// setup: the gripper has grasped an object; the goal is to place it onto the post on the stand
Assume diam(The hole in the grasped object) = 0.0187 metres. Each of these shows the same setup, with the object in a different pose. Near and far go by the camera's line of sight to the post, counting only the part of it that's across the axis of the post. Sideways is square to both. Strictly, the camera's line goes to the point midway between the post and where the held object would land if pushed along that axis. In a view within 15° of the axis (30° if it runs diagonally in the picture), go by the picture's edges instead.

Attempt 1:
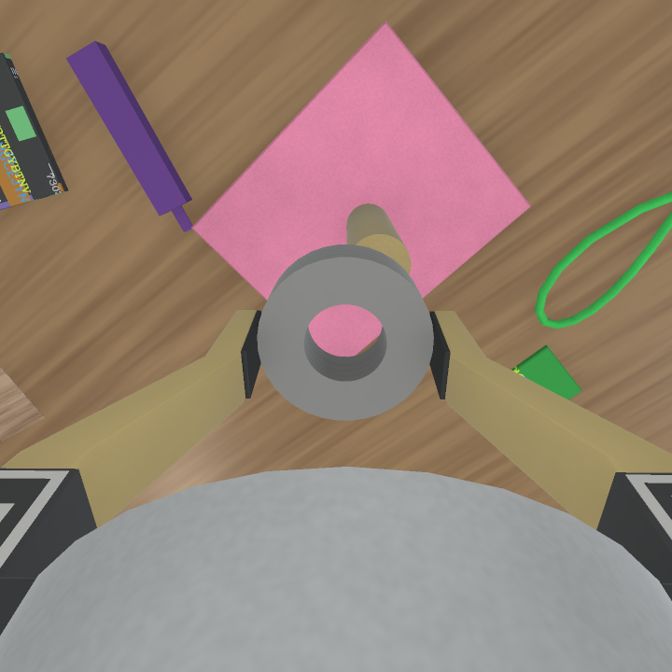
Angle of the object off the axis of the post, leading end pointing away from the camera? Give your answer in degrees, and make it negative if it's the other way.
0
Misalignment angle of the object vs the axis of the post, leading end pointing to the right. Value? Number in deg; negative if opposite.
0
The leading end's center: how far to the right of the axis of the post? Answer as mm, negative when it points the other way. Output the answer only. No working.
-10.3
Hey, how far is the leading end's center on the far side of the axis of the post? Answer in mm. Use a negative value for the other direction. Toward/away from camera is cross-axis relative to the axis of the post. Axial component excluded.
10.6
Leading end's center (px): (345, 322)
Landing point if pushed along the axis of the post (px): (345, 308)
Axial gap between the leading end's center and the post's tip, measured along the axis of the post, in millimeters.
Unclear from nearly end-on: roughly 0 to 14 mm. A look from the side would help.

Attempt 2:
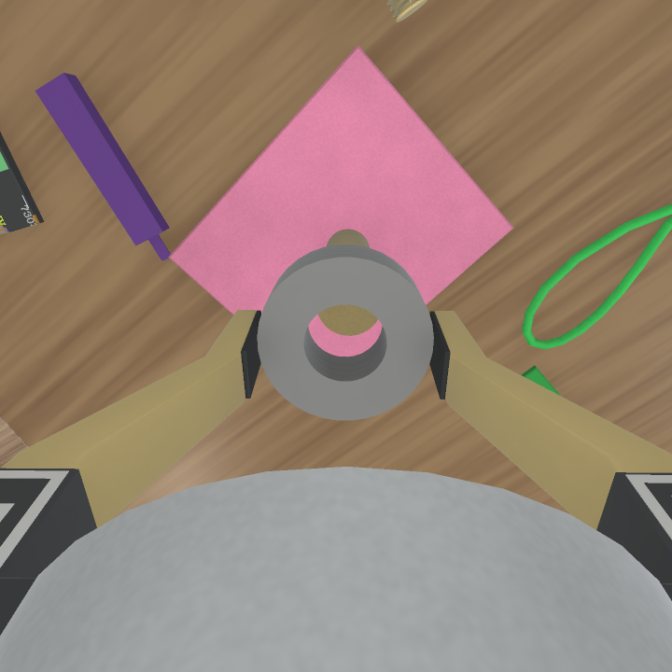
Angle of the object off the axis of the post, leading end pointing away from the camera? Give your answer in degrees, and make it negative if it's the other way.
0
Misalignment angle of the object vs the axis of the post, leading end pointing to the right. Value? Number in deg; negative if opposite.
0
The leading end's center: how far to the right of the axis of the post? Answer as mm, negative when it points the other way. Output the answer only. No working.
-1.1
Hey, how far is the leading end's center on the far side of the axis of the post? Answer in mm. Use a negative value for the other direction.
3.3
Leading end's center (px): (345, 322)
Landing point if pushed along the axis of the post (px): (345, 317)
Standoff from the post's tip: 3.9 mm

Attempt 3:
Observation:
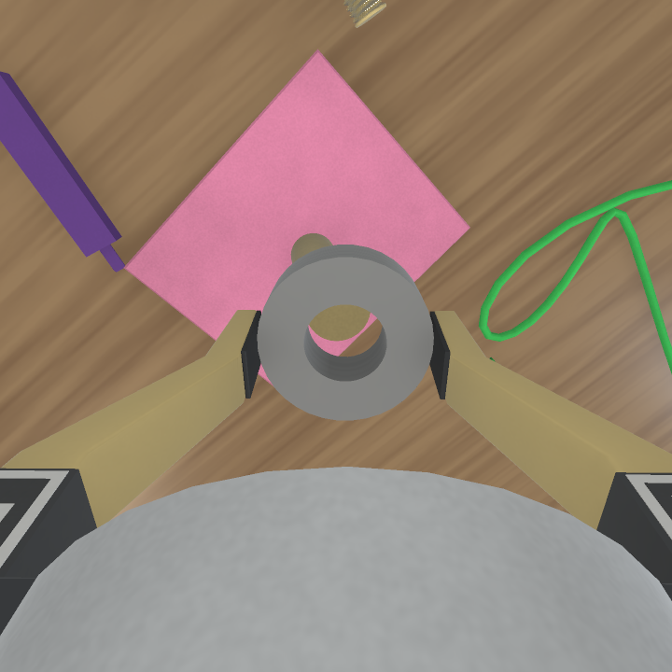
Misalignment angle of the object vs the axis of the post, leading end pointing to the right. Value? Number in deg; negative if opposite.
8
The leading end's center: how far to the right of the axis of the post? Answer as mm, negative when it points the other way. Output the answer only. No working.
0.3
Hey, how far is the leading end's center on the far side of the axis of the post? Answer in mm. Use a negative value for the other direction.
2.4
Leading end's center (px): (345, 322)
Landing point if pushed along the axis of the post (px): (343, 318)
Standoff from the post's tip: 3.6 mm
